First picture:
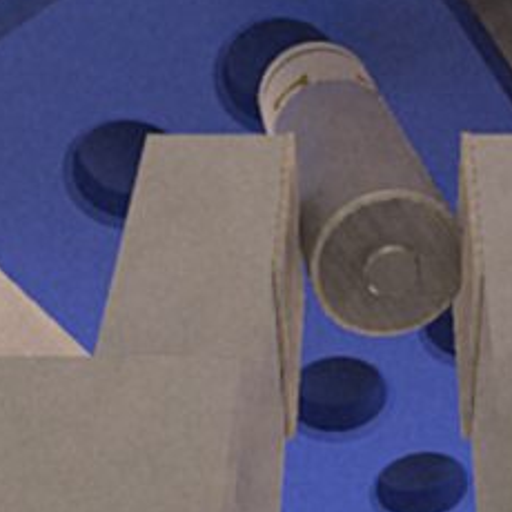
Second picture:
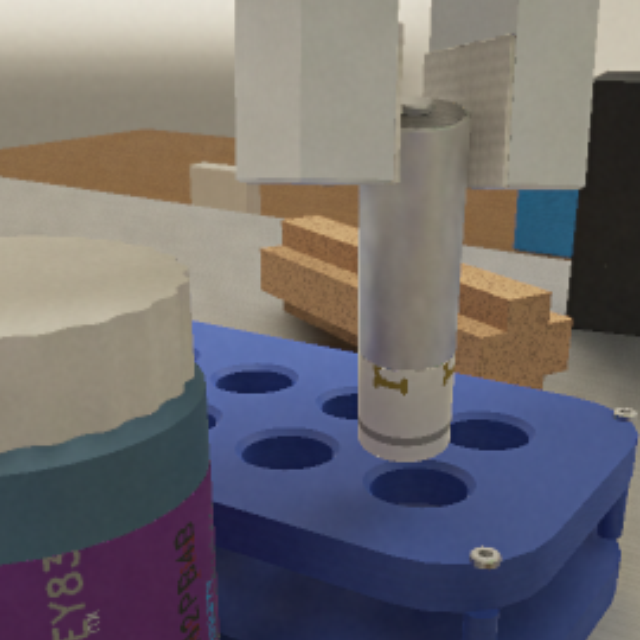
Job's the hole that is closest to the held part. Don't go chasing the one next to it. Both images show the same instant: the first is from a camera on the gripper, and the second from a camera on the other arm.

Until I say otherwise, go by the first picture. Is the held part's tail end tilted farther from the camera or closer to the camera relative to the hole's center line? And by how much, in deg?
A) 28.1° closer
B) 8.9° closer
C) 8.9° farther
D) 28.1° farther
B
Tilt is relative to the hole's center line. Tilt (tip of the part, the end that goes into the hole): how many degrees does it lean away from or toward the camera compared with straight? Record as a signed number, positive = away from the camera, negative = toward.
8.9°
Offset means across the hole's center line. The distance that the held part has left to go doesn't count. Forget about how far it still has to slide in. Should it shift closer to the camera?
No
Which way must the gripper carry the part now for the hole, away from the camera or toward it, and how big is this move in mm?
Away from the camera, 1 mm.
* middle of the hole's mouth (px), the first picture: (282, 77)
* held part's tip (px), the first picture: (315, 96)
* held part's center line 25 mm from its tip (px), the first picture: (346, 166)
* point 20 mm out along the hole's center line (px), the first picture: (286, 150)
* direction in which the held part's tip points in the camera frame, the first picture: [-0.18, -0.38, 0.91]
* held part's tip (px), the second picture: (403, 437)
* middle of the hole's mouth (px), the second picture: (419, 482)
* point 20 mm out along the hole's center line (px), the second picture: (424, 365)
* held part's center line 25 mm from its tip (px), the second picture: (408, 291)
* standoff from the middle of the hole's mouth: 9 mm
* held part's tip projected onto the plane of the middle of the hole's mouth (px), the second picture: (401, 490)
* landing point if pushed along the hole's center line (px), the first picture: (312, 65)
